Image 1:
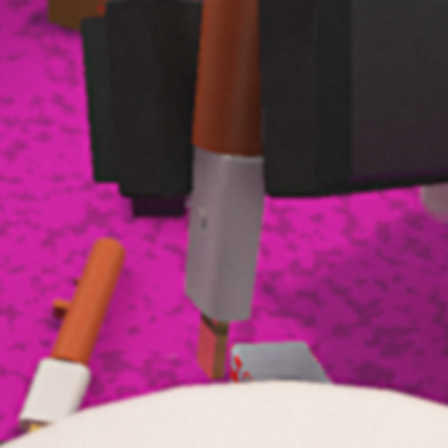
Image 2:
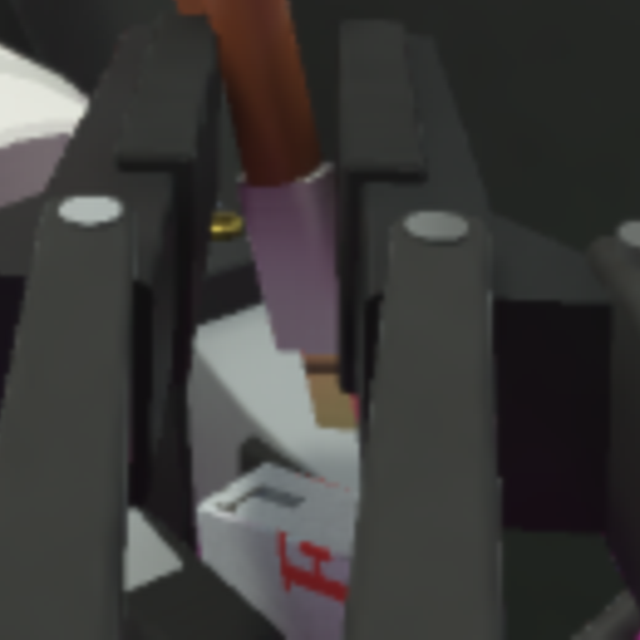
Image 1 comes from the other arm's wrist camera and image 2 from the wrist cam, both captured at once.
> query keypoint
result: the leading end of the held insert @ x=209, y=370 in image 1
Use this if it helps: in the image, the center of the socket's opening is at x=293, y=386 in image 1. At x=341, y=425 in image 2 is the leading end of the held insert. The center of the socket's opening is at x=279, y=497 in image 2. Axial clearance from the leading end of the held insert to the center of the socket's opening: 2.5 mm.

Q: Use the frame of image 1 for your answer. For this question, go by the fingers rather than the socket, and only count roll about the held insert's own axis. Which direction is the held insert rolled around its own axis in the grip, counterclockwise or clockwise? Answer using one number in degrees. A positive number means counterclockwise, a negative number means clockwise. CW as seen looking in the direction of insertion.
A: -30

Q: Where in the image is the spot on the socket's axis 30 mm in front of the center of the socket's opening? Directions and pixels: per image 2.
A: x=237, y=162

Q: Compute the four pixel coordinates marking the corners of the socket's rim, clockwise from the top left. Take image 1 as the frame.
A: x=278, y=377, x=296, y=376, x=307, y=395, x=289, y=396

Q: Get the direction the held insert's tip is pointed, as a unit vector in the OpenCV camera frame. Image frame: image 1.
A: [-0.12, 0.85, 0.51]

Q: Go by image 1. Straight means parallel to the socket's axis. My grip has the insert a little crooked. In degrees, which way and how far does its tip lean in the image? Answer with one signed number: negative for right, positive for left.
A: 5°

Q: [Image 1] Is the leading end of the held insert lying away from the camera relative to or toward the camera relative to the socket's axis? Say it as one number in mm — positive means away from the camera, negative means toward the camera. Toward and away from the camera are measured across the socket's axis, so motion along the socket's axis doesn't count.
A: -2.2

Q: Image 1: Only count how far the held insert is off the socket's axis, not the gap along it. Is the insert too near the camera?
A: Yes

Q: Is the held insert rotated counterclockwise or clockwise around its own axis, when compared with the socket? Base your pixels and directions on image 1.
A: Counterclockwise

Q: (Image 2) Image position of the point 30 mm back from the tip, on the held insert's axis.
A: x=271, y=113

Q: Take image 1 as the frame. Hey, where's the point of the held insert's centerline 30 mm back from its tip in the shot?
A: x=239, y=84

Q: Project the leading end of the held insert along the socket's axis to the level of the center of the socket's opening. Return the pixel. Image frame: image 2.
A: x=344, y=453

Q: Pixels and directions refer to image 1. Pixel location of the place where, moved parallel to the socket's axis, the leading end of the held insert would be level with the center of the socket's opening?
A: x=209, y=392

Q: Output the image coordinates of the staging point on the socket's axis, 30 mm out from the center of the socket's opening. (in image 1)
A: x=306, y=107

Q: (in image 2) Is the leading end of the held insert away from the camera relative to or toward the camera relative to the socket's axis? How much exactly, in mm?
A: Away, 6.8 mm

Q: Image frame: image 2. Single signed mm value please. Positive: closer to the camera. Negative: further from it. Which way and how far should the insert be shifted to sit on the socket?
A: 6.8
